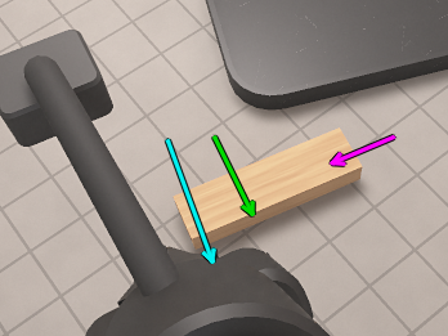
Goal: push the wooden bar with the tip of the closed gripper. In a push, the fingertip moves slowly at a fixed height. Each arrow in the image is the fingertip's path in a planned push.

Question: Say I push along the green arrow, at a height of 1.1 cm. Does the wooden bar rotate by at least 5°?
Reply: Yes
